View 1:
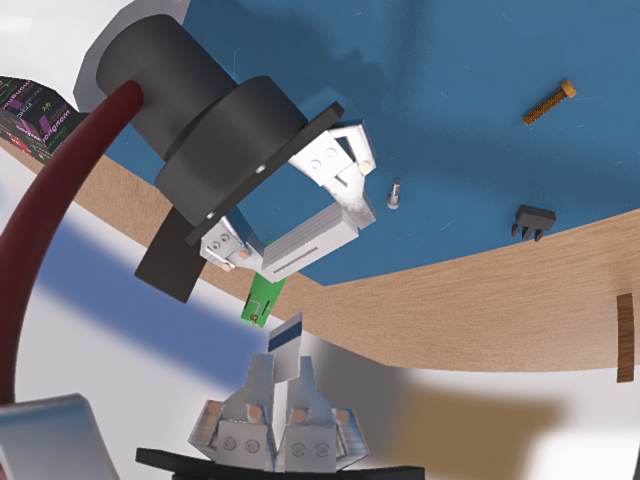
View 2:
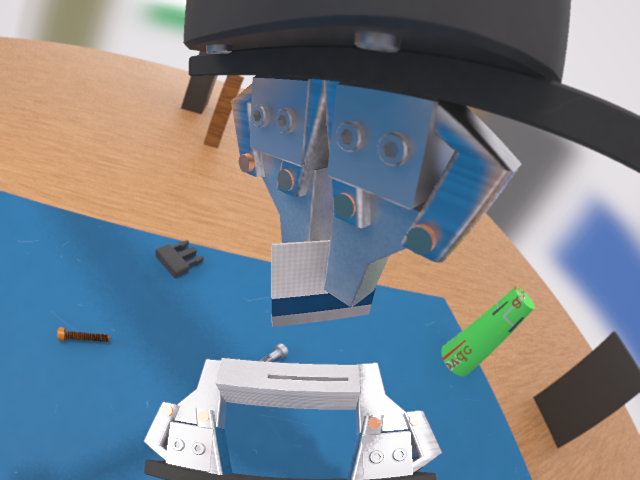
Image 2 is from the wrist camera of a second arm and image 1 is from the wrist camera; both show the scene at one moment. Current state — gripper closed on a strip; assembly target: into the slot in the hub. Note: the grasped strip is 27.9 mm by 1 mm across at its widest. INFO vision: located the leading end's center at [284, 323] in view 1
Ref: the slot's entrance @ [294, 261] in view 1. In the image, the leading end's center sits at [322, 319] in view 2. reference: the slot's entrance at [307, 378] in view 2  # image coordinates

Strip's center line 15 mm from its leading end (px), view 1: [282, 357]
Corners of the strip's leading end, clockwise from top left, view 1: [269, 332], [300, 311], [302, 312], [271, 332]
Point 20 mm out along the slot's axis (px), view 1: [291, 296]
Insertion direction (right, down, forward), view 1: [0.00, -0.70, 0.71]
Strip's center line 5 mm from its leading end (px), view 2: [324, 306]
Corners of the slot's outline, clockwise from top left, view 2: [267, 374], [348, 376], [348, 380], [267, 377]
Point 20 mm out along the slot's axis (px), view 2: [305, 346]
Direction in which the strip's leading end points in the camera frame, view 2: [-0.09, 0.86, 0.51]
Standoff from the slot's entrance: 31.0 mm
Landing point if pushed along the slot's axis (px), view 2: [321, 374]
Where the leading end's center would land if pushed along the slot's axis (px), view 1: [289, 267]
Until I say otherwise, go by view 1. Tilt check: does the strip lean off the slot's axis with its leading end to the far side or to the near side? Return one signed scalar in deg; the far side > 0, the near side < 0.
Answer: -7
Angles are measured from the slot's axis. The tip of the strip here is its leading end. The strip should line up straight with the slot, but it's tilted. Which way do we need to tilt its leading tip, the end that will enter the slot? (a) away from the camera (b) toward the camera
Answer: a
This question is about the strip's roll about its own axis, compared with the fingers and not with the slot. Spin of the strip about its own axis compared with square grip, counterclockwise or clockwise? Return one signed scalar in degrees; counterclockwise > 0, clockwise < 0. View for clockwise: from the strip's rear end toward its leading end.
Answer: -32
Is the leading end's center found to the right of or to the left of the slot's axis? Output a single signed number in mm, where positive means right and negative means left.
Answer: -2.0
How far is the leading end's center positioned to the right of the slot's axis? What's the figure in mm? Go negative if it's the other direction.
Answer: -2.0
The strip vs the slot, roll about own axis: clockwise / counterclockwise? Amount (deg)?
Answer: 17° counterclockwise
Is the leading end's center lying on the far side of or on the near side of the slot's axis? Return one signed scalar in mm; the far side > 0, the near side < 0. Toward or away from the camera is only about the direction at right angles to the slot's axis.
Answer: 4.5
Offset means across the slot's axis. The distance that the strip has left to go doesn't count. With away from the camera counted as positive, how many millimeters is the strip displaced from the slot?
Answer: 4.5 mm
